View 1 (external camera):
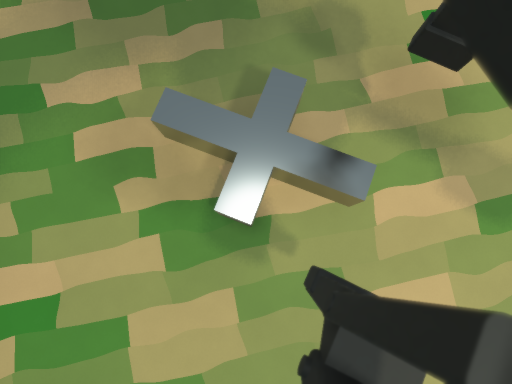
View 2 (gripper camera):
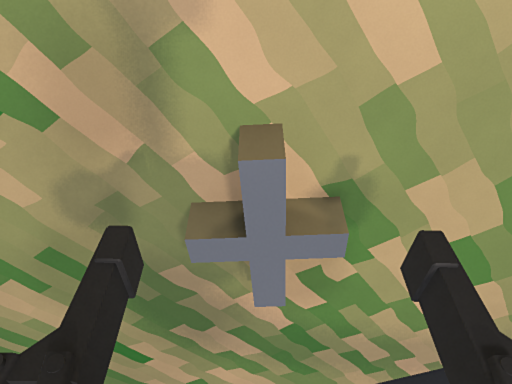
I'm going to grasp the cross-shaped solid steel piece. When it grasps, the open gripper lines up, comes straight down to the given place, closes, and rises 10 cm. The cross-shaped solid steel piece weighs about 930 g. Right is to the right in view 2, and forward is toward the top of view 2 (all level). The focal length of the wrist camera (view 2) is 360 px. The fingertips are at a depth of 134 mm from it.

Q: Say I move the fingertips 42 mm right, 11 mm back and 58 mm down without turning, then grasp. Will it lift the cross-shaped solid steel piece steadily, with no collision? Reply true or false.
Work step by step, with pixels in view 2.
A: Open fingertips: [254, 169] and [449, 173]
Their height above the table: 14 mm
Way in: a finger hits the cross-shaped solid steel piece at [251, 204].
Answer: false
